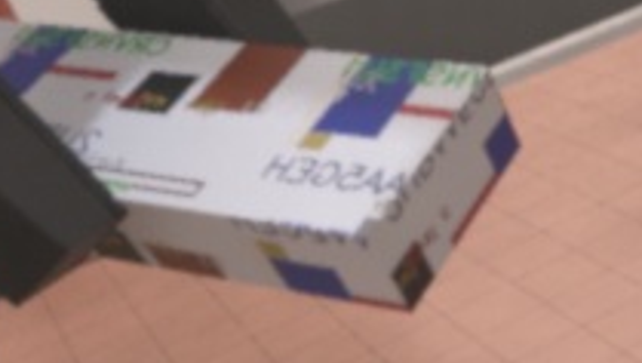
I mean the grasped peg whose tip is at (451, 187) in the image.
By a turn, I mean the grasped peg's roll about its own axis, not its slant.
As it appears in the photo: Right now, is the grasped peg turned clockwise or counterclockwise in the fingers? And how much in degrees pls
16 degrees counterclockwise
